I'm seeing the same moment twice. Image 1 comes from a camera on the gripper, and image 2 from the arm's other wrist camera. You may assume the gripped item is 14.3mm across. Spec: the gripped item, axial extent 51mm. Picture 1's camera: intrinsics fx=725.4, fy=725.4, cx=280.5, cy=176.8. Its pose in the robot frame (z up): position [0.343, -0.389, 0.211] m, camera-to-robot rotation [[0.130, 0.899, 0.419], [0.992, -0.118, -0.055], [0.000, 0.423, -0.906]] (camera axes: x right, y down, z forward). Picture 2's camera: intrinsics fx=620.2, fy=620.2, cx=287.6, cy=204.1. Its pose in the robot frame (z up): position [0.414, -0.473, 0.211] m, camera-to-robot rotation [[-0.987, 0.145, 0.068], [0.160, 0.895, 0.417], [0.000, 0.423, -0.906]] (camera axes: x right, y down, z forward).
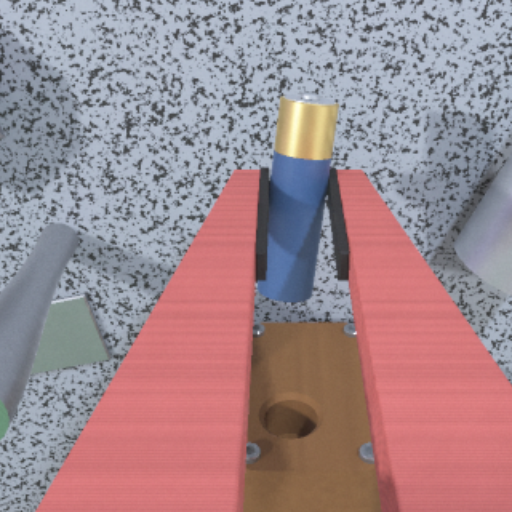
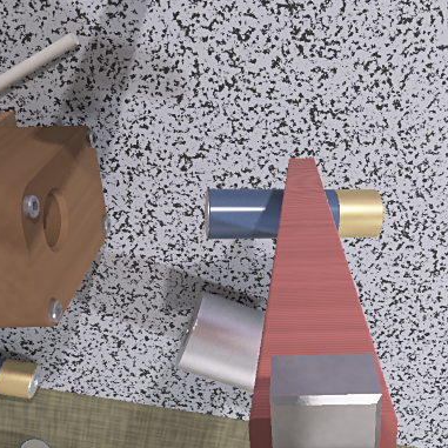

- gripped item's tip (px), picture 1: [284, 292]
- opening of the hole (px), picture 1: [291, 414]
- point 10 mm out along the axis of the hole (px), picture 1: [291, 387]
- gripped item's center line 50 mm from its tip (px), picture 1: [309, 99]
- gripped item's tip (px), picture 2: [206, 213]
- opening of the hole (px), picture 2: [56, 220]
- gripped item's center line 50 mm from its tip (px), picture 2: [375, 213]
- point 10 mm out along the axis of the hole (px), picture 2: [91, 219]
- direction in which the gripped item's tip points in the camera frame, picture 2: [-0.98, 0.00, -0.22]
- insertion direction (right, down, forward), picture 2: [-1.00, 0.03, 0.01]
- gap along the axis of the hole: 43.7 mm
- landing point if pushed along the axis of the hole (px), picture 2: [51, 218]
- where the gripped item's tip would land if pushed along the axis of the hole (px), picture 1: [284, 422]

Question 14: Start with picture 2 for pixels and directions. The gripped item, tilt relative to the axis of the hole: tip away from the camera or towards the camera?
towards

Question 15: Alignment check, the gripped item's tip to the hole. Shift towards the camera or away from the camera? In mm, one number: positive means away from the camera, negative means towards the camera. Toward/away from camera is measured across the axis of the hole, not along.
+3.5

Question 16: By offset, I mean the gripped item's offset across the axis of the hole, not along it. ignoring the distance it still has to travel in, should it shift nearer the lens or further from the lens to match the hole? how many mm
further from the lens, 3.5 mm

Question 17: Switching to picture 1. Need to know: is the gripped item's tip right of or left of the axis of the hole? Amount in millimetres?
left, 2.0 mm

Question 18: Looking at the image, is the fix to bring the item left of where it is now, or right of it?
The fix is to bring it right.
